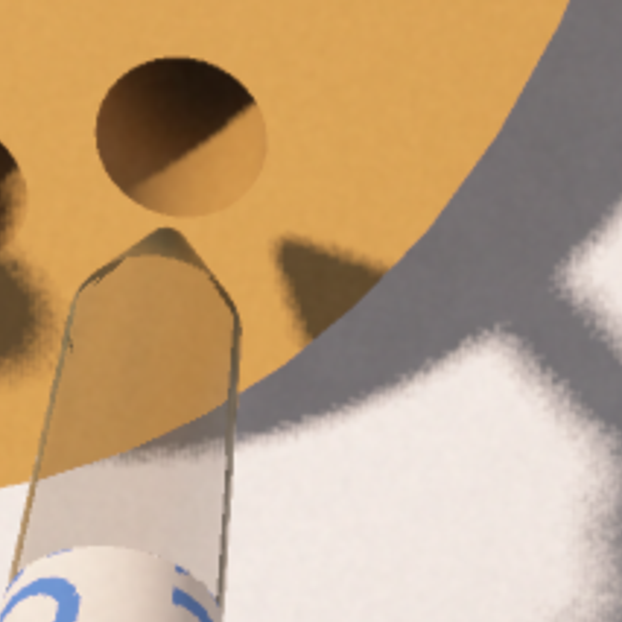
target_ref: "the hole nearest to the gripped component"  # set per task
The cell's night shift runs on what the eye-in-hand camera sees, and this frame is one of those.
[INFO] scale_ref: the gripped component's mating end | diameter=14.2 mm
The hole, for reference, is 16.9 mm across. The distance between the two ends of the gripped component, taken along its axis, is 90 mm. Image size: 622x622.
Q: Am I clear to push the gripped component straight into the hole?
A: Yes. It's lined up and straight, so guide it straight in.
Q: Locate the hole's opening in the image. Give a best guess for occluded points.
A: [181, 141]
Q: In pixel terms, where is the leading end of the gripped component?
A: [167, 244]
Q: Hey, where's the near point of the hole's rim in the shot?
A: [193, 58]
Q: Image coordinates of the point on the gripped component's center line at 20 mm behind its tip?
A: [147, 386]
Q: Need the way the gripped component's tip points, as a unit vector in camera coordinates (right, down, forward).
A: [0.03, -0.73, 0.68]
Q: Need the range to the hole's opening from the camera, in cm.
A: 13.0 cm
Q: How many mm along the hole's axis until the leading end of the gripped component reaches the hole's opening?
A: 17.3 mm
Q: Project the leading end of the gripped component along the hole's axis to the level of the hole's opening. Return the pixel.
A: [181, 147]
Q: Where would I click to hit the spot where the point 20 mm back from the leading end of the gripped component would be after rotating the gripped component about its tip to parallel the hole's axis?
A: [146, 385]
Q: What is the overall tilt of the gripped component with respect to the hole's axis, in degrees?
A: 0
